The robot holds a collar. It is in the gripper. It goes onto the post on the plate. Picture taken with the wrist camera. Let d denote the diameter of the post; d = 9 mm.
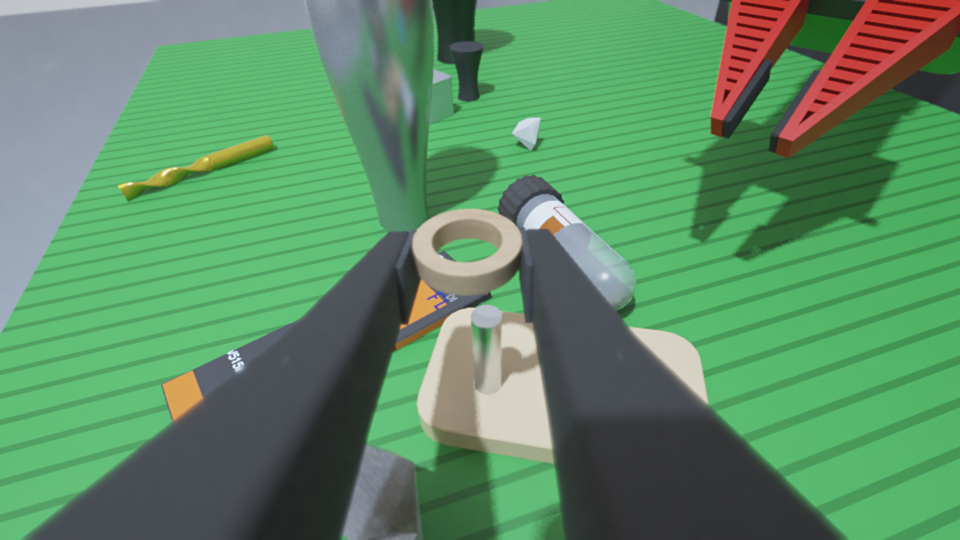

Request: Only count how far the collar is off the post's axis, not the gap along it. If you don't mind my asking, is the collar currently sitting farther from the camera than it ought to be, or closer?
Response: closer
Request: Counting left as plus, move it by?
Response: -4.3 mm
